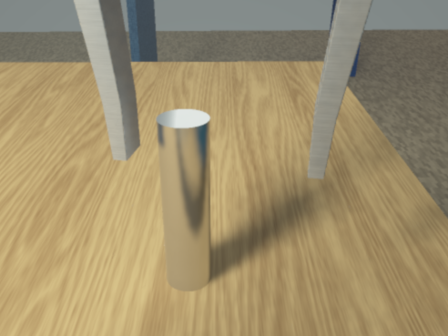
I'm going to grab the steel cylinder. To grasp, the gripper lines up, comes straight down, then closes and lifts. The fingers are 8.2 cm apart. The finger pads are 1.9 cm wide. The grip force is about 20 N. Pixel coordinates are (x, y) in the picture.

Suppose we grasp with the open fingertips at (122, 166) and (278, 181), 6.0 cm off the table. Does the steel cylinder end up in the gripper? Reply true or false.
true
